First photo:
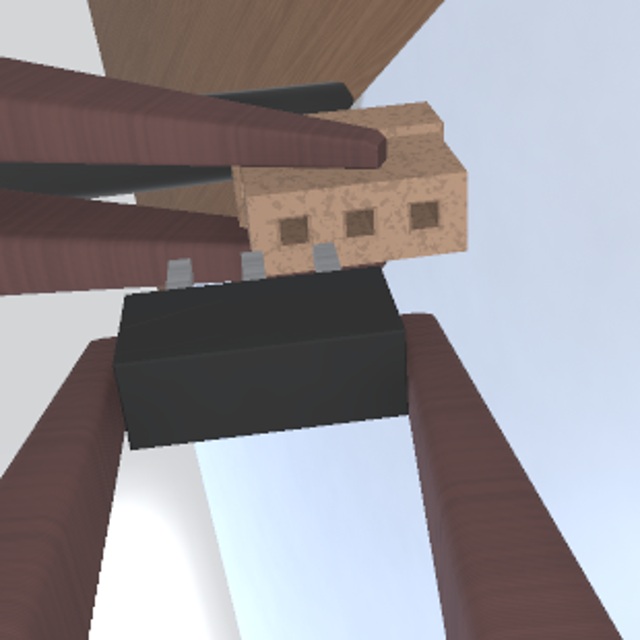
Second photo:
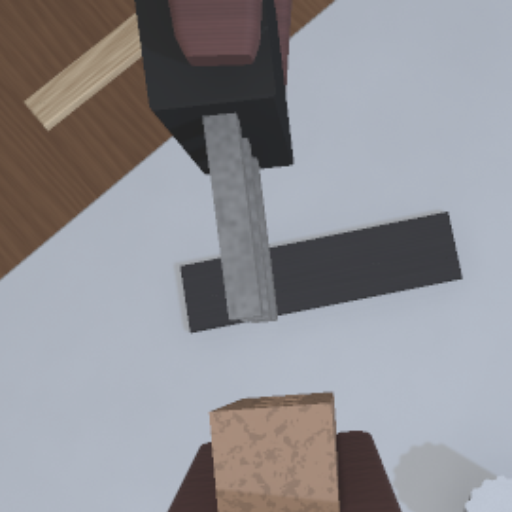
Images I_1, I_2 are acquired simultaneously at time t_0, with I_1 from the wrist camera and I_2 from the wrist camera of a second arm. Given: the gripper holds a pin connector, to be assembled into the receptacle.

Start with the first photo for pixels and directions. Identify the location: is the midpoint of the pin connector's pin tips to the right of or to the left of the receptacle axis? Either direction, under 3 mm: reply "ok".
left

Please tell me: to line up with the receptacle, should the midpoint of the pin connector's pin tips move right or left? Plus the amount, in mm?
19.8 mm right

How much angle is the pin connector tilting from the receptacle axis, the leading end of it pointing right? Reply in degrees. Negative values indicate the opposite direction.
+1

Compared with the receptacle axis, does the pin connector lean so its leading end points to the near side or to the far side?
far side

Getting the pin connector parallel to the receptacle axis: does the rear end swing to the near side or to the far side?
far side

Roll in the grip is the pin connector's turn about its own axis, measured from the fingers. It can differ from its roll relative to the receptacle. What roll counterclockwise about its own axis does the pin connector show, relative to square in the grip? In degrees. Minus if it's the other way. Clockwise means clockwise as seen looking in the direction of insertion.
0

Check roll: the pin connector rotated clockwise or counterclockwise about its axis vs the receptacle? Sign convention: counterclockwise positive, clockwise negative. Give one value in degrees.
0
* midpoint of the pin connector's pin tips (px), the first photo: (252, 261)
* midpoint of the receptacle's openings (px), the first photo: (360, 225)
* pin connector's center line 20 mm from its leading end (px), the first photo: (258, 313)
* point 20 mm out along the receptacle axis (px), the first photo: (381, 273)
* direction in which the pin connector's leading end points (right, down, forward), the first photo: [-0.13, -0.45, 0.88]
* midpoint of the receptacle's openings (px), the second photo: (280, 400)
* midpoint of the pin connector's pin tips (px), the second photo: (256, 320)
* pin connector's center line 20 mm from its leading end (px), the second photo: (236, 156)
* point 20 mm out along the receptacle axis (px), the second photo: (269, 265)
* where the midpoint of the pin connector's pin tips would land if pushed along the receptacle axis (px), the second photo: (264, 408)
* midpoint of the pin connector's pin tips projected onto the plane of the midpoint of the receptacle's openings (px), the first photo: (248, 234)
